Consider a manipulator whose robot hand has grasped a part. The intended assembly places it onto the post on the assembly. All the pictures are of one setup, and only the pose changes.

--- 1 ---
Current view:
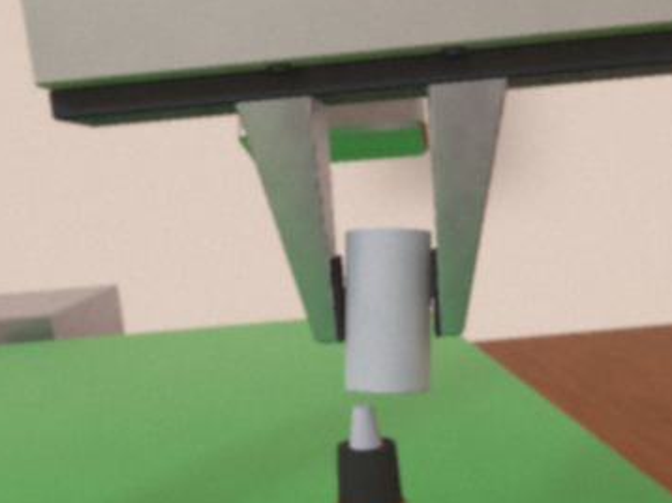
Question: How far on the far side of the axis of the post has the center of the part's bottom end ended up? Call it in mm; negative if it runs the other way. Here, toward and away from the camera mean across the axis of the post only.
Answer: 0.3
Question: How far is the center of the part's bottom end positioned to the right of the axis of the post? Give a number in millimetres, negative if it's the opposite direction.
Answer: 5.9
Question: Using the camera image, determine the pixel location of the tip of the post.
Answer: (363, 405)
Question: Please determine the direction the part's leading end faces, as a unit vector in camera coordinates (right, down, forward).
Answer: [0.00, 0.99, 0.12]

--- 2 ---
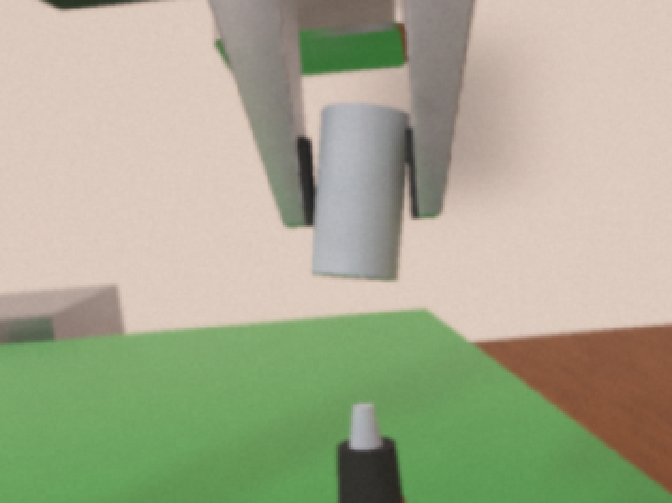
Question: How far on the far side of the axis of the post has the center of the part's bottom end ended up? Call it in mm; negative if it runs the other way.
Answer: 2.1
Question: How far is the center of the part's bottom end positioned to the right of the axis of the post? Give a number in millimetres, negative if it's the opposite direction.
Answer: 0.3
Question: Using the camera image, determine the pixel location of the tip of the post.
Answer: (363, 405)
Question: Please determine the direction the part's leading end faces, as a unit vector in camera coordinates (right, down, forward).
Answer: [-0.08, 0.99, 0.14]

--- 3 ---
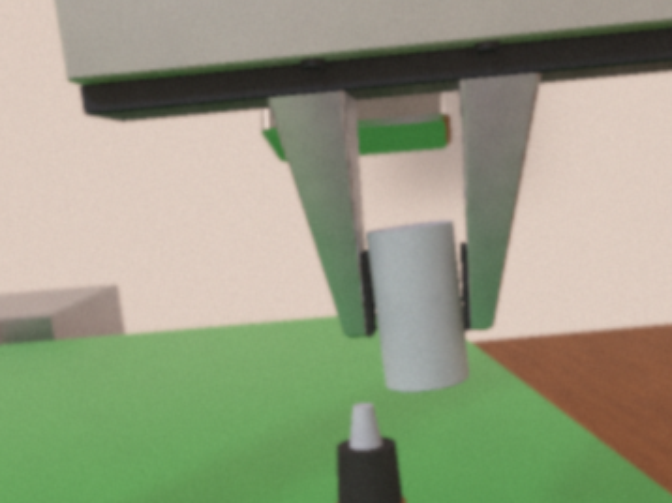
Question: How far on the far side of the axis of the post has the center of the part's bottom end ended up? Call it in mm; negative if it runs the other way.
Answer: 3.2
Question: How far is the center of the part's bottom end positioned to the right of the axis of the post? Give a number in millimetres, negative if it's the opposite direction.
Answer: 15.2
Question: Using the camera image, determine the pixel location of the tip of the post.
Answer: (363, 405)
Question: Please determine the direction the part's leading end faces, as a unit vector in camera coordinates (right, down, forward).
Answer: [0.13, 0.95, 0.27]
